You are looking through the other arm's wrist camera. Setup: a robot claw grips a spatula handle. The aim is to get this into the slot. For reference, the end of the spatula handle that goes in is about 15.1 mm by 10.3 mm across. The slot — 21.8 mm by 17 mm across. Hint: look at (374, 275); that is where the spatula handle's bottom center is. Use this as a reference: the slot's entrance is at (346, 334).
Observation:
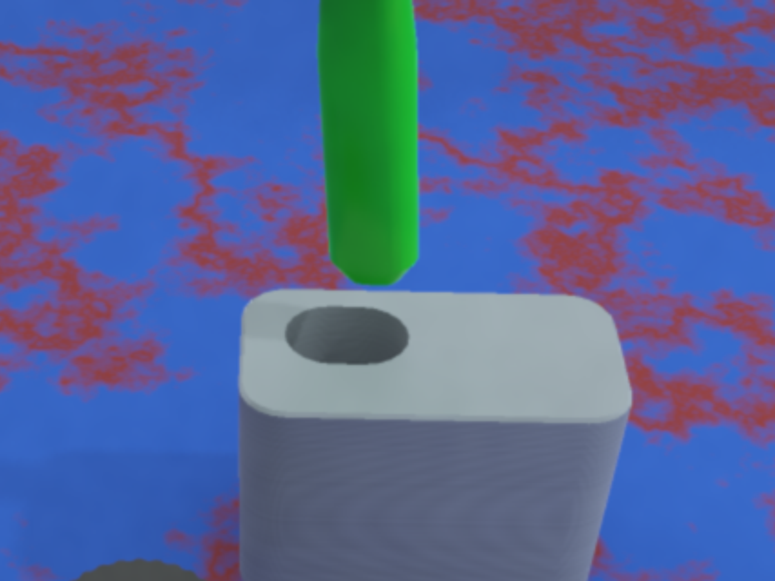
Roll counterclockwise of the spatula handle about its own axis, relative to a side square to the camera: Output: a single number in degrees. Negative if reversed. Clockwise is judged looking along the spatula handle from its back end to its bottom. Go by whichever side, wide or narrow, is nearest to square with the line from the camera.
-12

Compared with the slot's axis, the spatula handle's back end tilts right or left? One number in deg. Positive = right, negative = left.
-5

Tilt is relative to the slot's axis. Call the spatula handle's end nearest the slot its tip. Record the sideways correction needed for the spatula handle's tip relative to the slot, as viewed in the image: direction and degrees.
Left, 5°

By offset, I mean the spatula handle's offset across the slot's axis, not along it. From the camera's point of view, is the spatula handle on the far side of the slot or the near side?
The far side

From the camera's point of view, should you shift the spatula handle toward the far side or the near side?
The near side

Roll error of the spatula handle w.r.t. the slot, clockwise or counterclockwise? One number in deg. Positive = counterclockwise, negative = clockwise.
-13

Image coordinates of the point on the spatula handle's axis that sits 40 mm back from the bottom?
(366, 44)

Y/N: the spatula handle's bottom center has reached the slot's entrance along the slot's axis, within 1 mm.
No

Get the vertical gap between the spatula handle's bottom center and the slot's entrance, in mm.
11.0 mm

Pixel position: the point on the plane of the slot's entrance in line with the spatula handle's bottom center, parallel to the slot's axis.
(370, 329)
